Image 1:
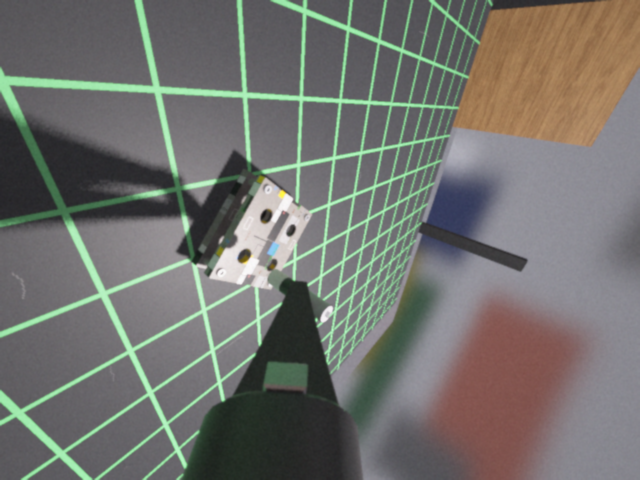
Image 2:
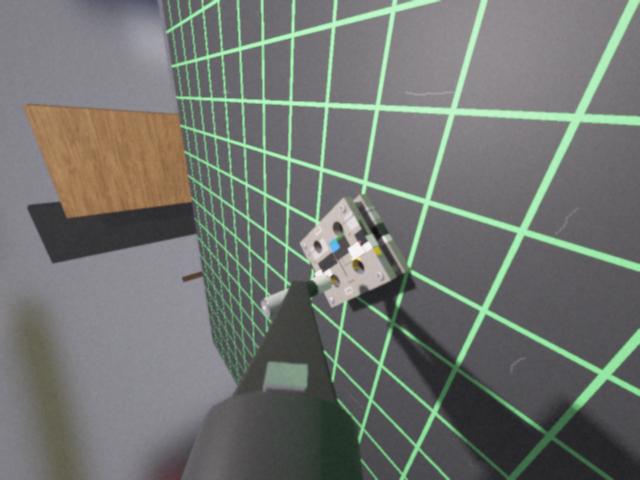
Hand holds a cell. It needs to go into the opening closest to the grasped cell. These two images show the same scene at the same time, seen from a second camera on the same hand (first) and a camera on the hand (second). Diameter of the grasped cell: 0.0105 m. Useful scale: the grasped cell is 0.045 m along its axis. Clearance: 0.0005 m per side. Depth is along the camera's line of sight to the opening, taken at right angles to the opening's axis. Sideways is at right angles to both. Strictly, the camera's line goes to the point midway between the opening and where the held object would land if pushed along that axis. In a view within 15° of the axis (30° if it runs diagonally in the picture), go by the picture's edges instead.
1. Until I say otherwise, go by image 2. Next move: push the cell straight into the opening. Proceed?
Yes. It's lined up and straight, so guide it straight in.
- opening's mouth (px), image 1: (244, 256)
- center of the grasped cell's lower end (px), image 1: (273, 276)
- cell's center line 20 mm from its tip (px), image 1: (295, 291)
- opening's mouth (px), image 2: (358, 267)
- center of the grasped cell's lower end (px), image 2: (326, 281)
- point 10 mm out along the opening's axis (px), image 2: (348, 271)
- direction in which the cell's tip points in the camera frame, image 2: [0.76, -0.23, 0.61]
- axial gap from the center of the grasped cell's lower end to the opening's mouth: 30.2 mm
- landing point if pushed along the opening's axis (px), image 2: (358, 267)
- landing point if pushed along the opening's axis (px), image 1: (244, 256)
